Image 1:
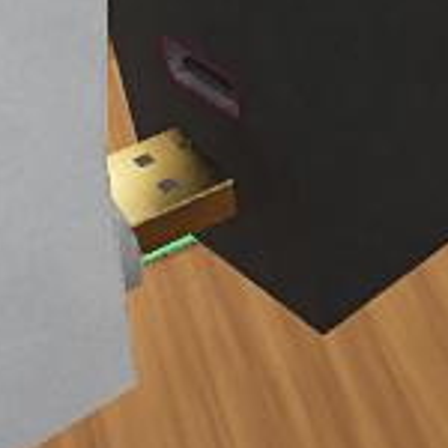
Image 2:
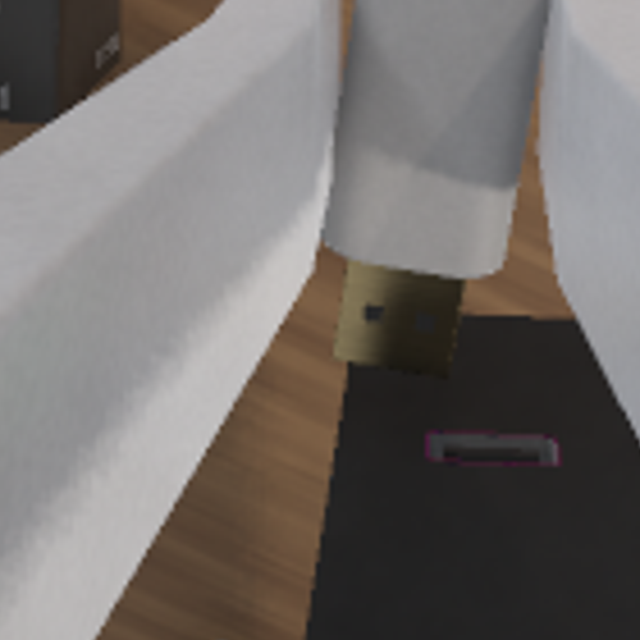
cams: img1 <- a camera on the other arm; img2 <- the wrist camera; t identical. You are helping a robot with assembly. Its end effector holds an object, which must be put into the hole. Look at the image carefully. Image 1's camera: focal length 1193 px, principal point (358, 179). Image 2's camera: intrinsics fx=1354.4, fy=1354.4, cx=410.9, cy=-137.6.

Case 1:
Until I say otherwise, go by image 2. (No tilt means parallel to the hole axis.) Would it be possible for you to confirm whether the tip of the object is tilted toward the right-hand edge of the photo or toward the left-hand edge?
It is tilted toward the left-hand edge.
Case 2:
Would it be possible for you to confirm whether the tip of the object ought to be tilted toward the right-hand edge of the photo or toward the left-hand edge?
It ought to be tilted toward the right-hand edge.
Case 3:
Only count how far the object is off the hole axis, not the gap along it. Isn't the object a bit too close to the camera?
No
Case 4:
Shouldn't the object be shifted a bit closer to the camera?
Yes
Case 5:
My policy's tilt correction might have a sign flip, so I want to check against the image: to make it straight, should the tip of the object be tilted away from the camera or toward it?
The tip should be tilted toward the camera.
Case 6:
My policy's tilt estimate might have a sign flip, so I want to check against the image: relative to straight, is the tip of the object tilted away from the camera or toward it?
The tip is tilted away from the camera.
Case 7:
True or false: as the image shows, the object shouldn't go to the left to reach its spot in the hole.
True
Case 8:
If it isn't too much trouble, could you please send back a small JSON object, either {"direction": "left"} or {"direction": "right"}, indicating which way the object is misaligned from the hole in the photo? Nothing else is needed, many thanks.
{"direction": "left"}
